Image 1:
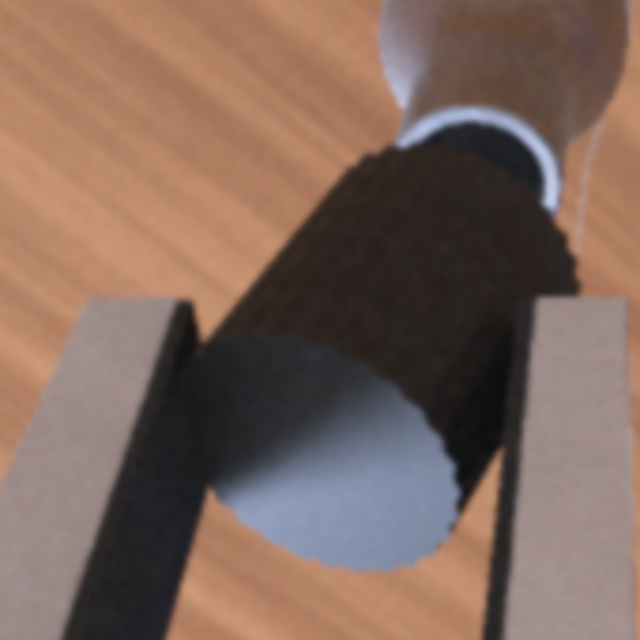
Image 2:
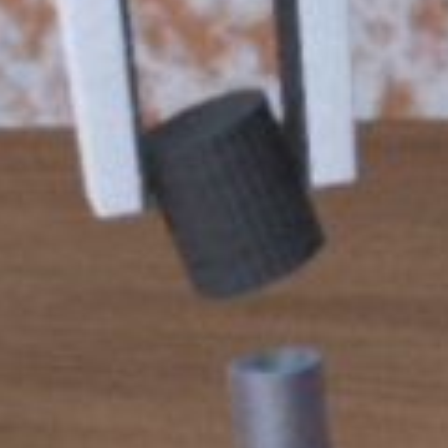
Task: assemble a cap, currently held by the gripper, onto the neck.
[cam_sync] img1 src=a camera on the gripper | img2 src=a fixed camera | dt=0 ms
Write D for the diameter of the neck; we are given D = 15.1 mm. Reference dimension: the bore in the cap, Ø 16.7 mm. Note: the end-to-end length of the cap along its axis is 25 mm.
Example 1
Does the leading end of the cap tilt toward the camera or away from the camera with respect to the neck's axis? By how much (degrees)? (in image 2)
away, 7°

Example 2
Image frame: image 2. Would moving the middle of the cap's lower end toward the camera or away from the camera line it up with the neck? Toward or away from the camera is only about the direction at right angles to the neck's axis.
toward

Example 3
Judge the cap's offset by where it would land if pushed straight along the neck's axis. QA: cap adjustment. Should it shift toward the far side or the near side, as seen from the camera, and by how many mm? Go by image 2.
Near side, 1.6 mm

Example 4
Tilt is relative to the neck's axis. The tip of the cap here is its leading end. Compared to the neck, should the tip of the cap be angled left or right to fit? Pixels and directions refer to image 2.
Left.
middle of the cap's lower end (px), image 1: (452, 259)
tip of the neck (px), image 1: (475, 184)
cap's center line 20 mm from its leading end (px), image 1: (342, 417)
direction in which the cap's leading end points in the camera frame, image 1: [0.30, -0.60, 0.74]
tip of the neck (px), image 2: (273, 360)
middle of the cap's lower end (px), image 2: (260, 264)
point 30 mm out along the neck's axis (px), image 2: (252, 170)
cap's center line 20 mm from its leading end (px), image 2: (210, 148)
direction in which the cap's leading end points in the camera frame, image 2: [0.41, 0.82, 0.40]
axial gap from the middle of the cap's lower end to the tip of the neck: 15.1 mm
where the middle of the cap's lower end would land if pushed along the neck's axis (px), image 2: (270, 358)
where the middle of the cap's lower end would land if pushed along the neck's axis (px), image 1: (471, 167)

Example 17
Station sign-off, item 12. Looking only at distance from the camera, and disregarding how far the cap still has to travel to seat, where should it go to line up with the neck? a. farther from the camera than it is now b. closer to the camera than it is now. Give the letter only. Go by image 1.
a

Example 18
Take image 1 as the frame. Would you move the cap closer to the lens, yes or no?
No
